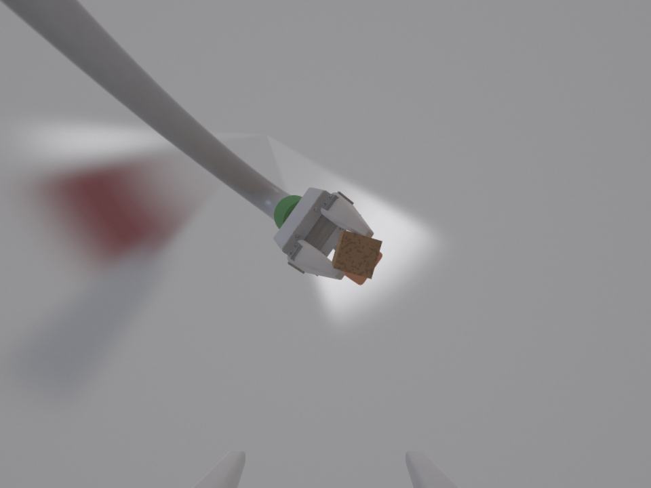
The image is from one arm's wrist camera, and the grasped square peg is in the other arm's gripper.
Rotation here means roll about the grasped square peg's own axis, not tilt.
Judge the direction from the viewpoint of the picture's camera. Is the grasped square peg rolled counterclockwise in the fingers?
Yes
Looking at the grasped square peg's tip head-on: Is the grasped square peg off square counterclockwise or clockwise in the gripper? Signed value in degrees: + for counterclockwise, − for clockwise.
19
